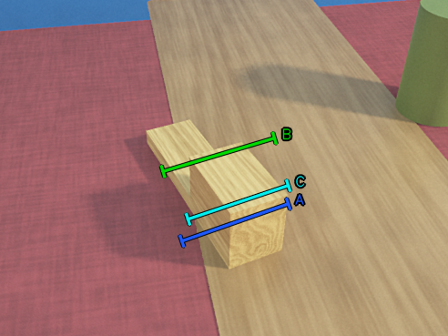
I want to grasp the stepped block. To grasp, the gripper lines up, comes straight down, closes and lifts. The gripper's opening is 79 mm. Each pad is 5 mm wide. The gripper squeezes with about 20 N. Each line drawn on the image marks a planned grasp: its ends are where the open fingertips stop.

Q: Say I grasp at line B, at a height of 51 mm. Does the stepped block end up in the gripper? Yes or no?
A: No
